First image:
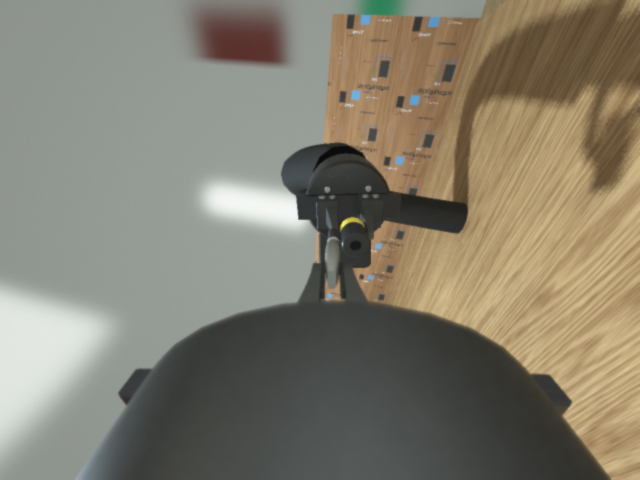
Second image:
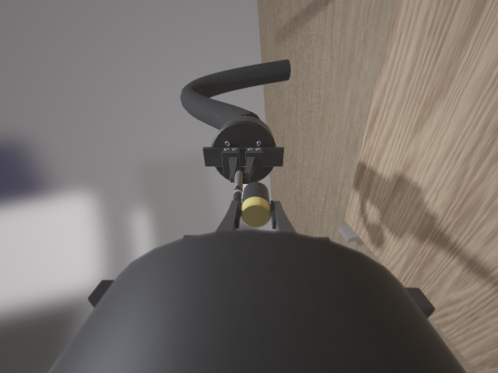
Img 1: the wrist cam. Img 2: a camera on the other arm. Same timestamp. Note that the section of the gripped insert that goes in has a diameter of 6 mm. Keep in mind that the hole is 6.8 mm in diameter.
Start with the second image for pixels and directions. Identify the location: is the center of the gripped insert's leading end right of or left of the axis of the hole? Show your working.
Tip at (236, 202), hole at (255, 192)
Gap along the axis ≈ 3.0 mm
Pushed straight in, it lands at (236, 205)
Its miss has a component of 18.1 px left
Scale that way ≈ 1.54 px/mm
Offset = 18.1 / 1.54 = 11.8 mm
So: left
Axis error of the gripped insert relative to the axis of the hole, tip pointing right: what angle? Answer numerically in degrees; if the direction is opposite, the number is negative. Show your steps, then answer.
Tip at (236, 202)
30 mm back along its center line: (239, 181)
If it were straight, that would be at (240, 182)
The difference has a component of 1.2 px left
At about 1.22 px/mm, that's 1.2 / 1.22 = 1.0 mm
Its rear end leans asin(1.0 / 30) = 2° that way, so its tip points right
So: 2
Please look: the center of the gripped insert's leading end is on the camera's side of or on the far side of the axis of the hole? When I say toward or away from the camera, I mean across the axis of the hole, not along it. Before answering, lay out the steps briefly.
Tip at (236, 202), hole at (255, 192)
Gap along the axis ≈ 3.0 mm
Pushed straight in, it lands at (236, 205)
Its miss has a component of 14.5 px away from the camera
Scale that way ≈ 1.29 px/mm
Offset = 14.5 / 1.29 = 11.2 mm
So: far side
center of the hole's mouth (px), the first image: (355, 245)
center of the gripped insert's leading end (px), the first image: (333, 232)
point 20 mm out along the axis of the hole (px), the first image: (359, 264)
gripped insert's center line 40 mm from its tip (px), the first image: (331, 277)
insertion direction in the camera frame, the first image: [0.04, -0.47, 0.88]
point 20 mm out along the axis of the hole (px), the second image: (255, 178)
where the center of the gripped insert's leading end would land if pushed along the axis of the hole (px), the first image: (333, 230)
